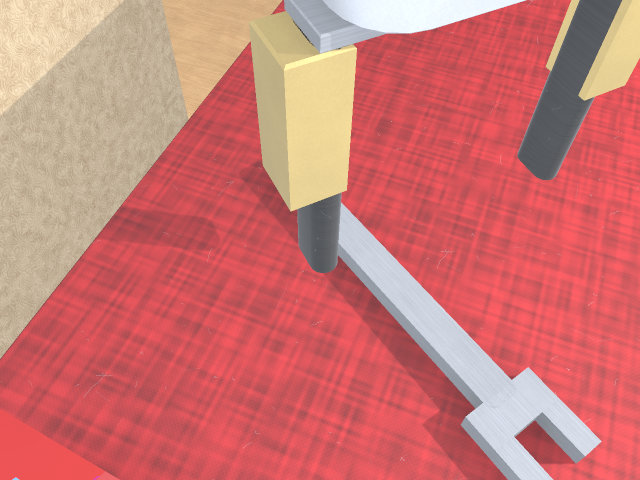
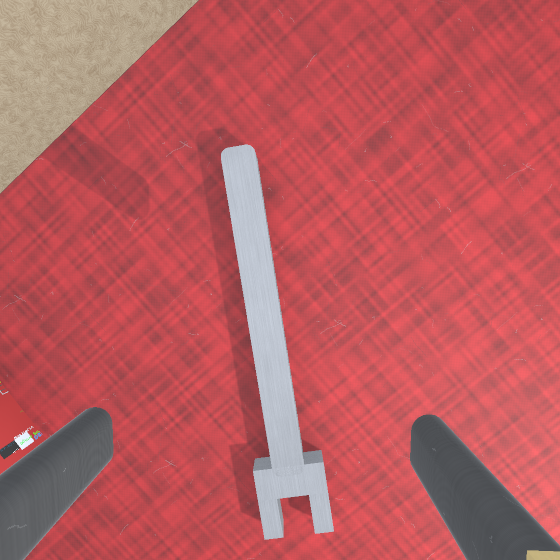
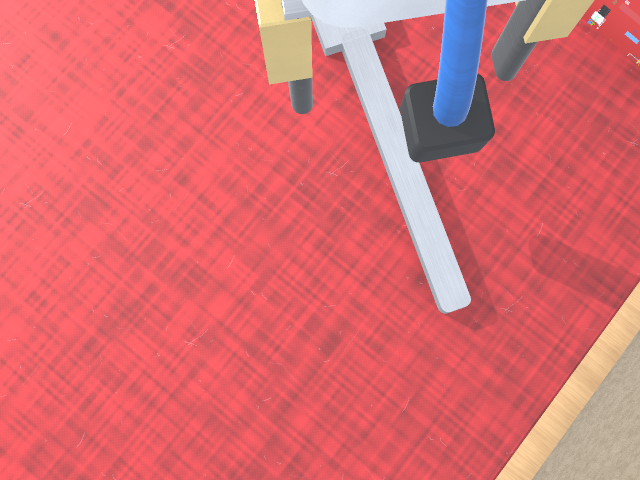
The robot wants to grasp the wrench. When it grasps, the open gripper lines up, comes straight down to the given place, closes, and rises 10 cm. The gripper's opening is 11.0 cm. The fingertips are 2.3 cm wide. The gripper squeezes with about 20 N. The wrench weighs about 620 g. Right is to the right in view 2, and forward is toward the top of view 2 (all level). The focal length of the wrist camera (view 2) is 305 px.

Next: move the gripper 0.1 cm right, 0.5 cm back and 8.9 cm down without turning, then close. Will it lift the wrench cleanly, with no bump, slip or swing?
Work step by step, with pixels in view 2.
Open fingertips: (190, 365) and (357, 368)
Their height above the table: 0.7 cm
Way in: clear.
The fingers overlap it by 0.5 cm from their tips.
Width at the pads: 2.2 cm
Once gripped, the pads press on it about 10° from head-on.
Weight: about 620 g
Center of mass: (272, 364), 0.1 cm horizontally from the middle of where it's gripped
The pads can hold that.
Answer: Yes.
